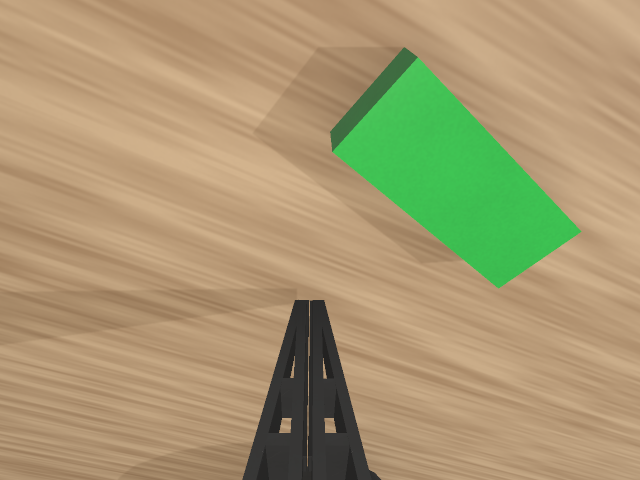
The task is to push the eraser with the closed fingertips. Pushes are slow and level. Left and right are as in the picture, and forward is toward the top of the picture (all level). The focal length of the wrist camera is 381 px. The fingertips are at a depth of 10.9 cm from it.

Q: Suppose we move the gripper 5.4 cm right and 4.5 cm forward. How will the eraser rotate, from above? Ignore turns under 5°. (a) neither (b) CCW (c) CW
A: b

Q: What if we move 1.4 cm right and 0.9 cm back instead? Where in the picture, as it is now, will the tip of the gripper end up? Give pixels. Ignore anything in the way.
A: (356, 329)
